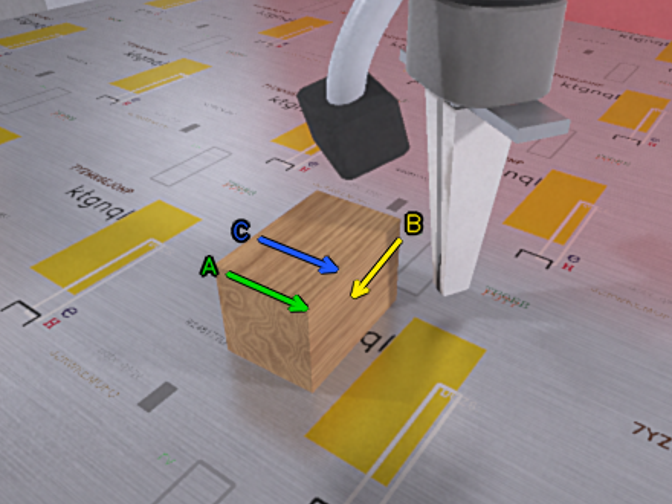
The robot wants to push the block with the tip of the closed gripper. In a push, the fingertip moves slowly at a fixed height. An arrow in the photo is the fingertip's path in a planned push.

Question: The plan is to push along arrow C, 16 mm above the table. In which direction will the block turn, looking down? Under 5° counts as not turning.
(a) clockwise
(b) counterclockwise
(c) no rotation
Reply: a
